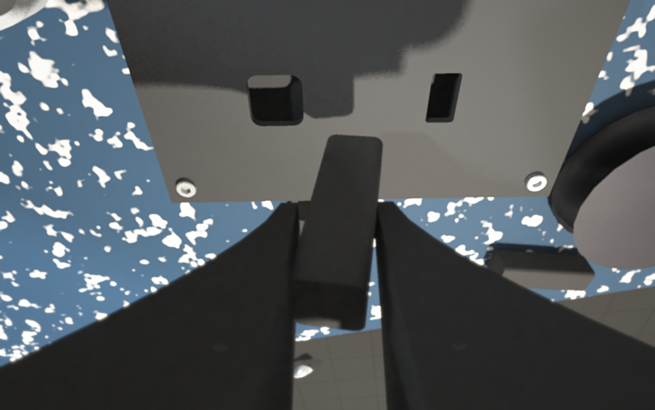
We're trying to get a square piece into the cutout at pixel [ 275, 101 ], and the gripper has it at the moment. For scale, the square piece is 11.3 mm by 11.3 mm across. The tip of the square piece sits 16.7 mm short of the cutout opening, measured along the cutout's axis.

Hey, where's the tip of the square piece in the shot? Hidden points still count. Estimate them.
[354, 158]
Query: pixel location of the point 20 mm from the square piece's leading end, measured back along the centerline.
[341, 227]
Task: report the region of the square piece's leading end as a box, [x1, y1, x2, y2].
[326, 133, 383, 182]
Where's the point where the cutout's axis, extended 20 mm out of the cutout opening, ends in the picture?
[267, 148]
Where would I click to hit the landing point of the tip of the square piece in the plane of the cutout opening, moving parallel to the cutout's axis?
[350, 119]
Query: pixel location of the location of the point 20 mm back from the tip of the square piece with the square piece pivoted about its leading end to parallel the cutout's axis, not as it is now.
[362, 224]
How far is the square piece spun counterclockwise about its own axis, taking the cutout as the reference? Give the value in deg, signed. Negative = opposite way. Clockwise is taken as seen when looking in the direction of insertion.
+1
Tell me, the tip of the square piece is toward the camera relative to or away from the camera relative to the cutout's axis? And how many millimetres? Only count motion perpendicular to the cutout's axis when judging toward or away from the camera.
3.9 mm away
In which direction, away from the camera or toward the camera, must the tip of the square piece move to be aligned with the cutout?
toward
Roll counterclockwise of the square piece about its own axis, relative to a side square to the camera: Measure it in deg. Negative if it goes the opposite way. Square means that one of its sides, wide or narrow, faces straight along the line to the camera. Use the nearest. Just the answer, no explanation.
+8
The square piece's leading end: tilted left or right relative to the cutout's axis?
right
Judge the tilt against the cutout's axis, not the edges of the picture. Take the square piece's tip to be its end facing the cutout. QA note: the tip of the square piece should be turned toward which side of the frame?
Left
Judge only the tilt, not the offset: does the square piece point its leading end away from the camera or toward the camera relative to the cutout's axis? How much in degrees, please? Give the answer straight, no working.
3 degrees toward
